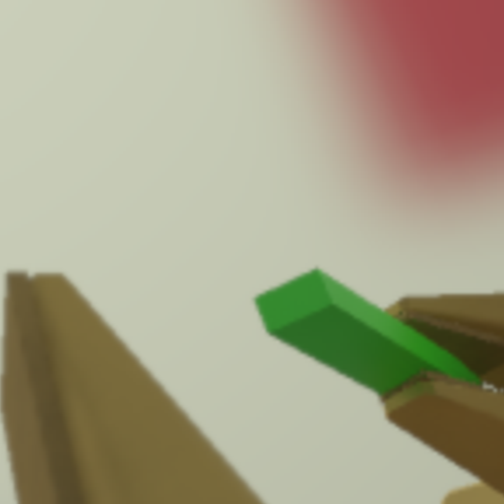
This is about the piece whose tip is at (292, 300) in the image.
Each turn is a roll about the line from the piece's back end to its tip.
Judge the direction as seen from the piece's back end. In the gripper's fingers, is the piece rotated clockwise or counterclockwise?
clockwise
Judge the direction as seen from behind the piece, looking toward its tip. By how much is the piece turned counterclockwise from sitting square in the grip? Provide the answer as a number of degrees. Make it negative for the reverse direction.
-8
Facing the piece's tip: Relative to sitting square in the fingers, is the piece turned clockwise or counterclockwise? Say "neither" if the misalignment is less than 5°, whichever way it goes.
counterclockwise
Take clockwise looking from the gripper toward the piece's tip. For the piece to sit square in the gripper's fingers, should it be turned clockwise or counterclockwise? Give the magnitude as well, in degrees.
counterclockwise, 8°
